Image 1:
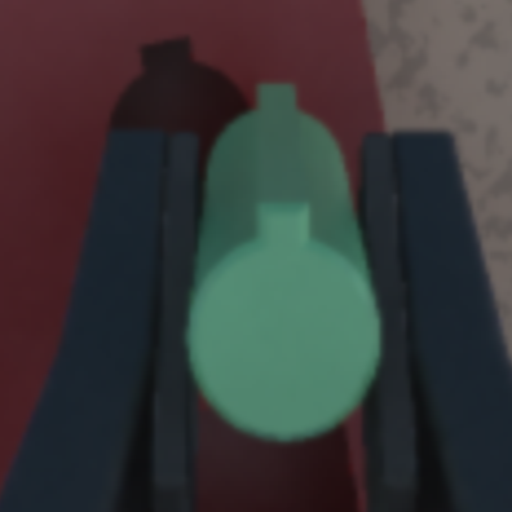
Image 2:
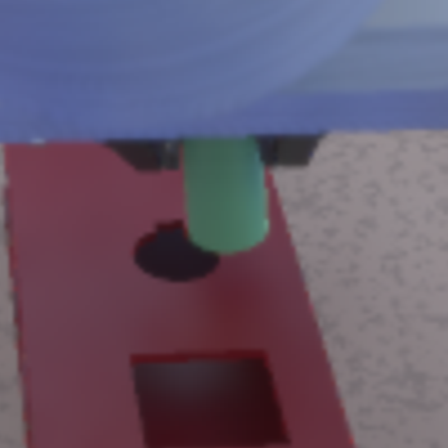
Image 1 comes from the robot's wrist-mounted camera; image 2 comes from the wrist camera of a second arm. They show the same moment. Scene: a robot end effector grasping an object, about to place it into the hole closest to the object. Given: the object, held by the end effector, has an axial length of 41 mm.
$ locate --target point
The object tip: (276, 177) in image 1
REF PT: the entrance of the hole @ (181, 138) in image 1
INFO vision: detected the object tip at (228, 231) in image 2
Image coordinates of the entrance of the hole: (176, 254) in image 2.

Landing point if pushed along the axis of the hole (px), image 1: (266, 161)
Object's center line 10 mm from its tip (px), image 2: (223, 173)

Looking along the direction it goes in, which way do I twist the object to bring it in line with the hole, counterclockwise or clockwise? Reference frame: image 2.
Twist it 10.7° counterclockwise.
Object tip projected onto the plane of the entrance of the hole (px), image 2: (226, 266)
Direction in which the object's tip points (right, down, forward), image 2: [0.14, 0.85, 0.51]

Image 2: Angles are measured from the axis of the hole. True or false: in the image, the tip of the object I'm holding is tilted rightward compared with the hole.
True

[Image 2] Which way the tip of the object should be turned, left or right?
It should be turned to the left.
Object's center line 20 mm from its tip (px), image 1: (279, 242)
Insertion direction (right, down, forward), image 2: [0.03, 0.85, 0.52]
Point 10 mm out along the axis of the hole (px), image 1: (190, 163)

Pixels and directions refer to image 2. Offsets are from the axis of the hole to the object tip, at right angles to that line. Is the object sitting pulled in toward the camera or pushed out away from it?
Pulled in toward the camera, 2.0 mm.

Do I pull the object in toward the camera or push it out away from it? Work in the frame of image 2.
Push it out away from the camera, 2.0 mm.
